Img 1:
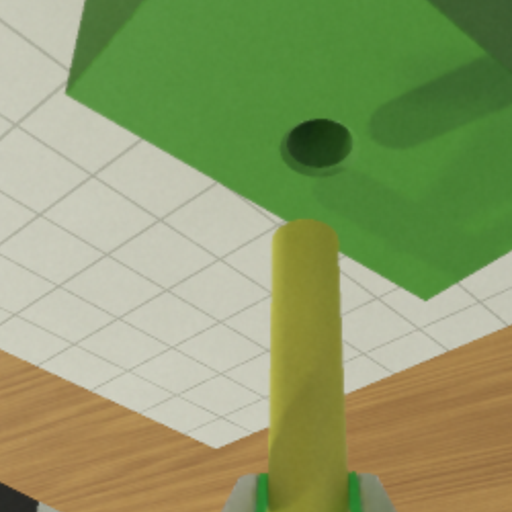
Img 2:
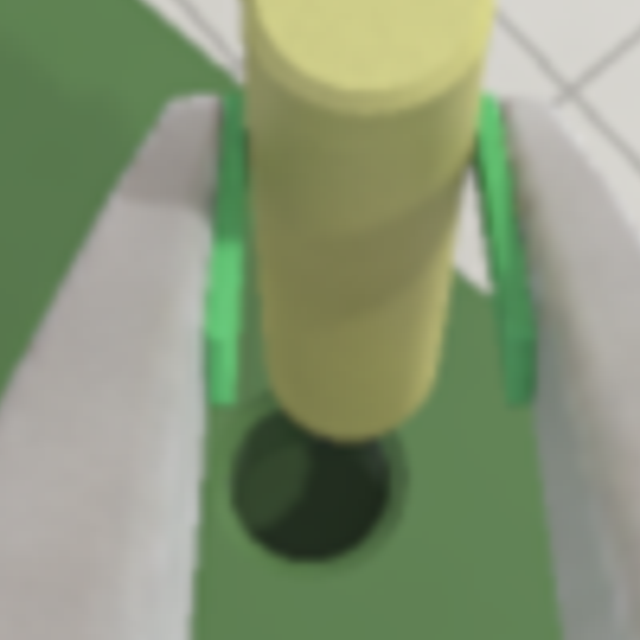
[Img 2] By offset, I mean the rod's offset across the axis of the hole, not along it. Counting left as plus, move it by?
3.5 mm
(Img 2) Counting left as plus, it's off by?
-3.5 mm
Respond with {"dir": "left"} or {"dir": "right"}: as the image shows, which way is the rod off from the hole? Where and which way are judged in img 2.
{"dir": "right"}
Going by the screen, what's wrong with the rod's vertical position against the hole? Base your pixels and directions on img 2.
It's high
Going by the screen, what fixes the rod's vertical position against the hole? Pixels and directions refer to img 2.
Bring it lower
